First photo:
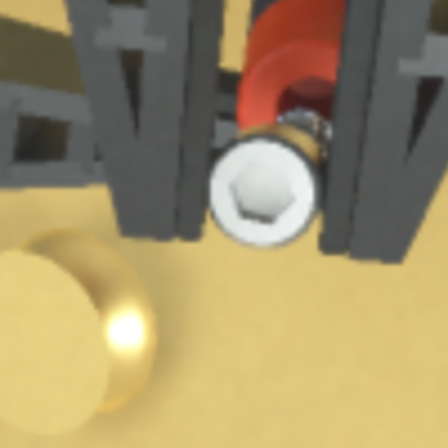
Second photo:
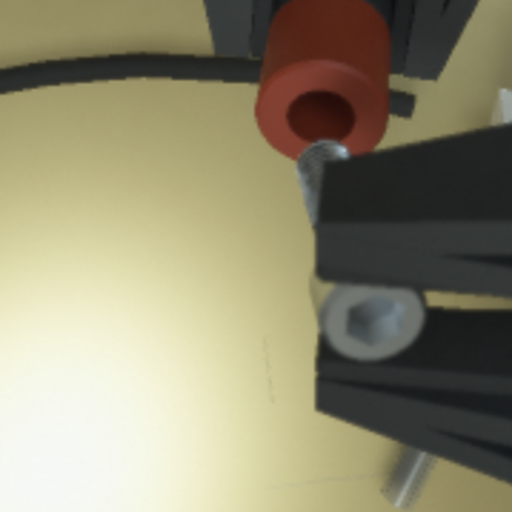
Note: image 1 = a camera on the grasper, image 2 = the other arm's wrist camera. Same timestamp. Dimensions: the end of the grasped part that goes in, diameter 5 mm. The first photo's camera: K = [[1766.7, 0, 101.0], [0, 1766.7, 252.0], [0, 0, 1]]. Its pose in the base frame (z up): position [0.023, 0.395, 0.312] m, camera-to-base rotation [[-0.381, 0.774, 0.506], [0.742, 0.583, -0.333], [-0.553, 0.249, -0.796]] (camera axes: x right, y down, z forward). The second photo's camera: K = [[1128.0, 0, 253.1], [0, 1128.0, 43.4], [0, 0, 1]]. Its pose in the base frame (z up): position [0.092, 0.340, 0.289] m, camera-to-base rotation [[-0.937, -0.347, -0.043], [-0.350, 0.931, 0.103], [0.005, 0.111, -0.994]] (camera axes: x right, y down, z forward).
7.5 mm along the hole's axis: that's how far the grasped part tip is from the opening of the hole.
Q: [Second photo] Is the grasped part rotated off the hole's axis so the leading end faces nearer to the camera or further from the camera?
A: further
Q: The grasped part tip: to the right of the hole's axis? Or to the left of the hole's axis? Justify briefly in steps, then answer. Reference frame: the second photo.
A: Leading end at (324, 163), hole at (321, 117)
Gap along the axis ≈ 7.5 mm
Pushed straight in, it lands at (329, 110)
Its miss has a component of 7.6 px to the right
Scale that way ≈ 11.1 px/mm
Offset = 7.6 / 11.1 = 0.7 mm
Final answer: right
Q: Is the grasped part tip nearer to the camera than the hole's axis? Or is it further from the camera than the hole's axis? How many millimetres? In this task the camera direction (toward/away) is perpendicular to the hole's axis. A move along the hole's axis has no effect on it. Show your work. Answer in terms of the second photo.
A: The second photo: leading end at (324, 163), hole at (321, 117)
The first photo: leading end at (302, 141), hole at (313, 113)
Let g be the gap along the axis, d the offset away from the second photo's camera, and s the offset to the right in the second photo
s ≈ 0.7 mm
In the second photo it looks 3.8 mm out along the axis: 0.61 g + 0.79 d = 3.8
In the first photo it looks -0.8 mm across the axis (right is positive): 0.99 d + 0.16 s = -0.8
Solving: g = 7.4 mm, d = -0.9 mm
Final answer: 0.9 mm nearer
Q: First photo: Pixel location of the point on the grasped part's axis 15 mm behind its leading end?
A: (273, 177)
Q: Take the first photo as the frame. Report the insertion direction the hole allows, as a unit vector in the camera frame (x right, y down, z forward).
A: [0.12, -0.46, 0.88]
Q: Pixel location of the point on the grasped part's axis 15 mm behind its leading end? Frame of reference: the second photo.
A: (359, 272)
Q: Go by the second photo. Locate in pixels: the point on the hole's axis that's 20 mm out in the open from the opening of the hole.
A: (304, 278)
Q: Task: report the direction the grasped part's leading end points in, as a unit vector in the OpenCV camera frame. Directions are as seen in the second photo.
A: [-0.11, -0.43, 0.90]
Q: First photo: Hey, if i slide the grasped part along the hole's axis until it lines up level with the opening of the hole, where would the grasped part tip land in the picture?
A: (303, 103)
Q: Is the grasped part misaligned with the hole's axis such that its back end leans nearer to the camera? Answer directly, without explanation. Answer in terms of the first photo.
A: yes
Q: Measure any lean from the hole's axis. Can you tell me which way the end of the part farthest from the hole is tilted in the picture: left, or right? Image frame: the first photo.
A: Left
